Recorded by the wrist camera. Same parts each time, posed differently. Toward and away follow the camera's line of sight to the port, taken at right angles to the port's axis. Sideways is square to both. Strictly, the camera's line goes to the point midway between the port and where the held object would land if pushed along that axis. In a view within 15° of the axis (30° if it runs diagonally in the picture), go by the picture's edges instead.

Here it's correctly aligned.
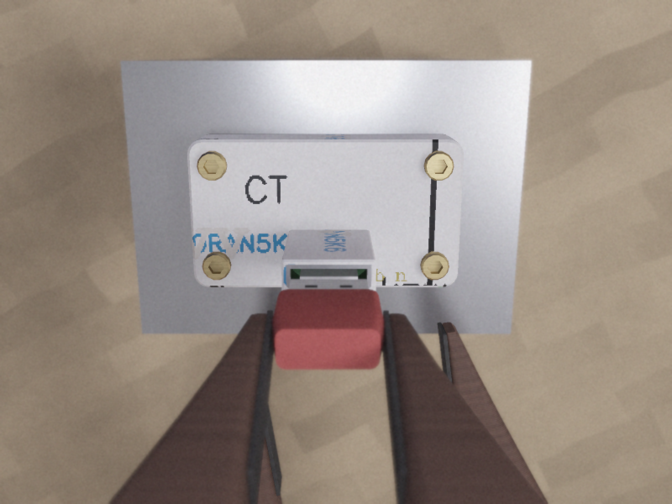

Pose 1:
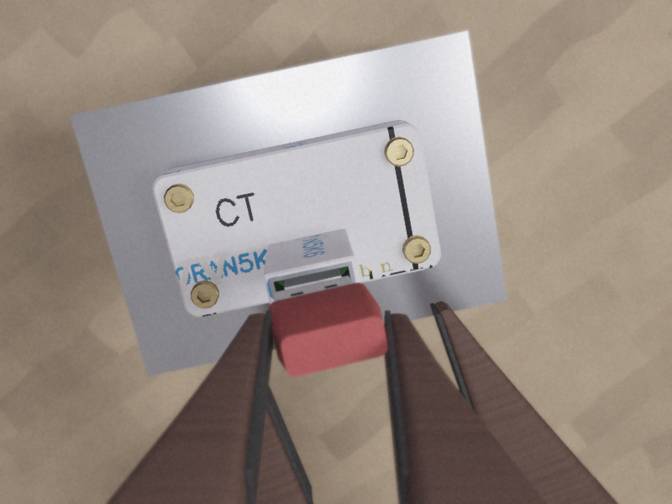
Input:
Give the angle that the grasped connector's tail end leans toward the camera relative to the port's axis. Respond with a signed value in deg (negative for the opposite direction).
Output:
1.2
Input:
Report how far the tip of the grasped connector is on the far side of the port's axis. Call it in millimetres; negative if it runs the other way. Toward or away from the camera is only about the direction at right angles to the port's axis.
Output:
-0.3
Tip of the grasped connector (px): (313, 295)
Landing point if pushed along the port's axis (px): (312, 285)
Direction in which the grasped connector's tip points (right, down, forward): [-0.15, -0.22, 0.96]

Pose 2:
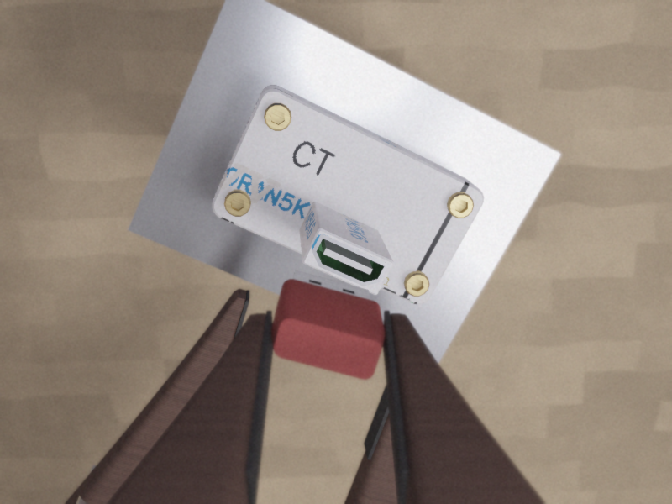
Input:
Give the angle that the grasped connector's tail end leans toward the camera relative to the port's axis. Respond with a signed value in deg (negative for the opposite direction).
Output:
3.1
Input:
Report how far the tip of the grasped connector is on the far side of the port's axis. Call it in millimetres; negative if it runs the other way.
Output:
-2.8
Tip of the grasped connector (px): (328, 290)
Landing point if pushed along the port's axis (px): (322, 256)
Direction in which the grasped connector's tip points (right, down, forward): [0.00, -0.27, 0.96]

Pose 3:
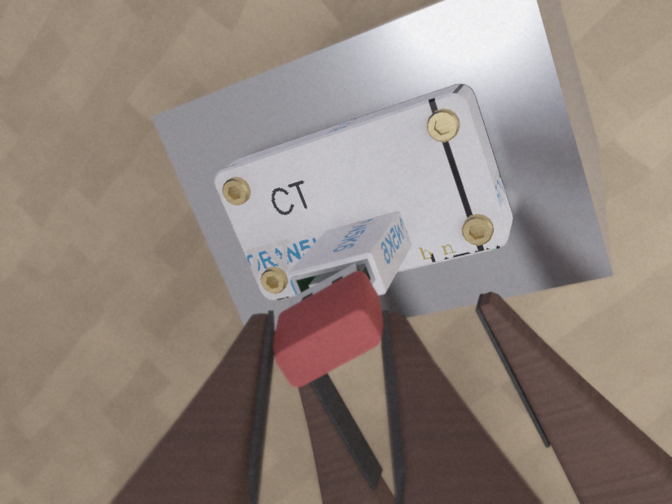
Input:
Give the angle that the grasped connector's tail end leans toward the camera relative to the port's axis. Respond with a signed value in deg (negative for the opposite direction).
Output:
16.2
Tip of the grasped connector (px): (328, 290)
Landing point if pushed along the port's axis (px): (333, 283)
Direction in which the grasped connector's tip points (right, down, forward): [0.00, -0.27, 0.96]

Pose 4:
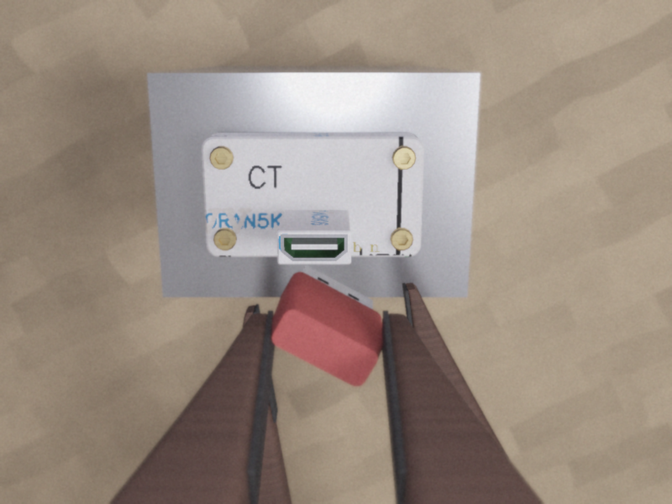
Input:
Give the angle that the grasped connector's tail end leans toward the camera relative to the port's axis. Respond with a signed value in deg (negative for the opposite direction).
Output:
0.7
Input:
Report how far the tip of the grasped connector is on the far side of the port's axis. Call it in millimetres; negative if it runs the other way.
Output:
-3.5
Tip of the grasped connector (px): (333, 292)
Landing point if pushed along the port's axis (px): (333, 234)
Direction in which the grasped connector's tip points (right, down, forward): [0.05, -0.25, 0.97]
